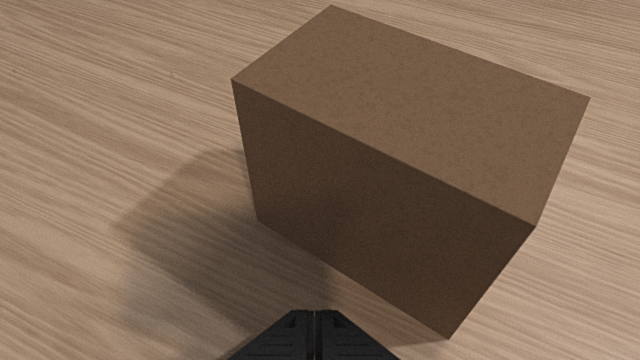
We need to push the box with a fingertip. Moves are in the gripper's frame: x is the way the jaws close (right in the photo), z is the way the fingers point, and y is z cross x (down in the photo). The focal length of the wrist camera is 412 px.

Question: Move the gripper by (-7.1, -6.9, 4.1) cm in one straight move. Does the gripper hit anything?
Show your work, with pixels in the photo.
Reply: Path of the gripper's tip: (314, 320) to (121, 87)
Height above the table: 1.6 cm to 4.5 cm
Nothing is in the way.
Answer: No.

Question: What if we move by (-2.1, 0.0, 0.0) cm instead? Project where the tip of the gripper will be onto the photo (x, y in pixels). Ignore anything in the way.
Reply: (246, 319)

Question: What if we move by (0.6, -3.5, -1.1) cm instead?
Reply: (338, 223)
